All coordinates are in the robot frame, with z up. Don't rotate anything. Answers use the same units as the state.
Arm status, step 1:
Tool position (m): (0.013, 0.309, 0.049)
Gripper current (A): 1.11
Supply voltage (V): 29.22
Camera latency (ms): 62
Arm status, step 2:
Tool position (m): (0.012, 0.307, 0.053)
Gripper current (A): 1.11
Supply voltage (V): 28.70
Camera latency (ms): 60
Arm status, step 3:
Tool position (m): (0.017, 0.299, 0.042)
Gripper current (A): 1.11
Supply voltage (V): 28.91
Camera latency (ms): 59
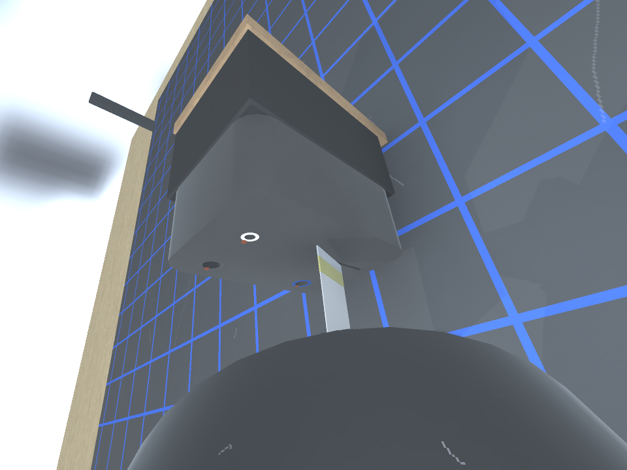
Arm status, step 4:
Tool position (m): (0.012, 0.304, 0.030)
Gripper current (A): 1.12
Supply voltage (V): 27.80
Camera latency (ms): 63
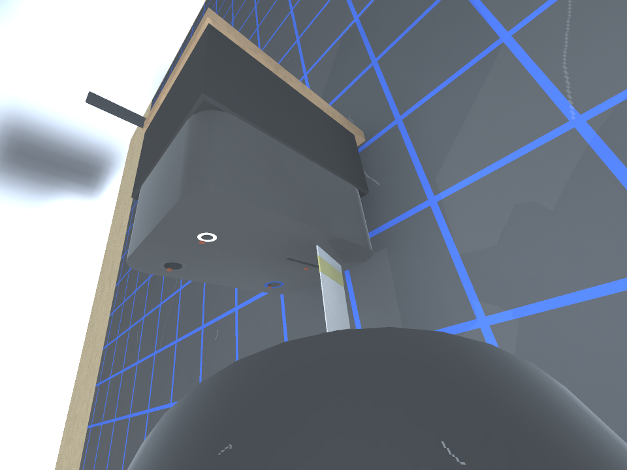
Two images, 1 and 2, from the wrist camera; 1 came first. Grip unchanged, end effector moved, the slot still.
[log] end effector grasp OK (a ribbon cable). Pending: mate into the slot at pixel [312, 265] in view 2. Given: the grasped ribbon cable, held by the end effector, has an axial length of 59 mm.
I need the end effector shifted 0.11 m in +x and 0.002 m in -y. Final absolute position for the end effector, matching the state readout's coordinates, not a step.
(0.122, 0.302, 0.030)
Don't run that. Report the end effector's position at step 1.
(0.013, 0.309, 0.049)
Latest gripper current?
1.12 A
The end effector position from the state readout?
(0.012, 0.304, 0.030)
